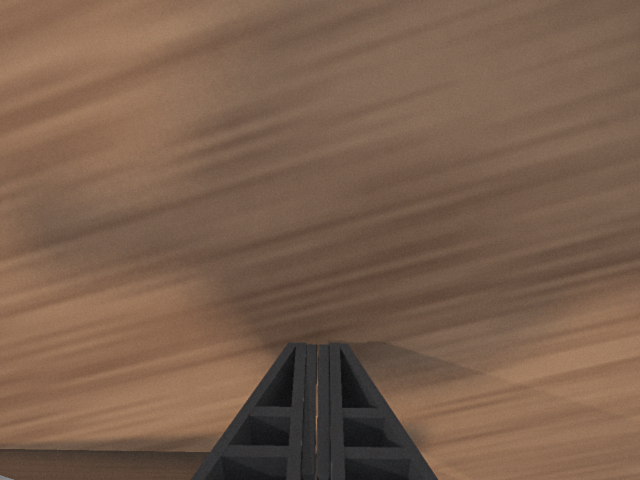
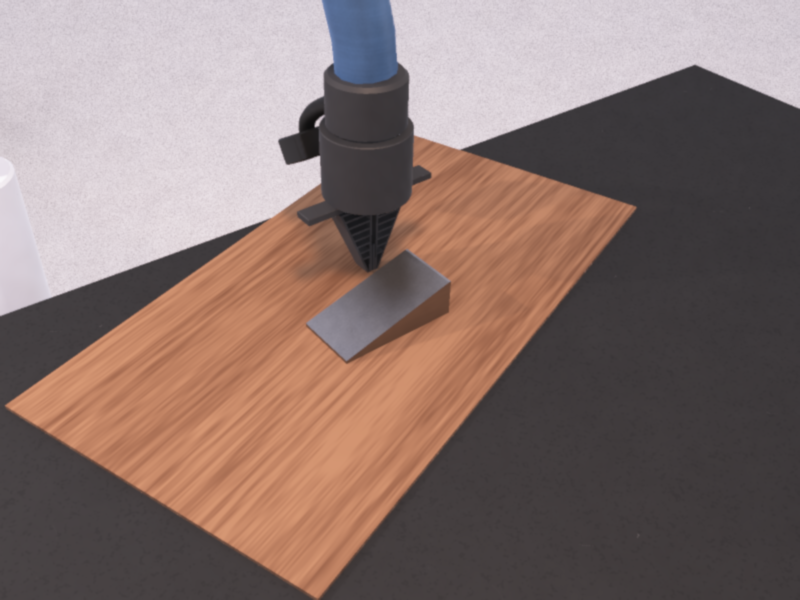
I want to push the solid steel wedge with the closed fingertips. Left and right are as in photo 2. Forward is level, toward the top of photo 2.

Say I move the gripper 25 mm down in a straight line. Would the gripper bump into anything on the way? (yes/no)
yes
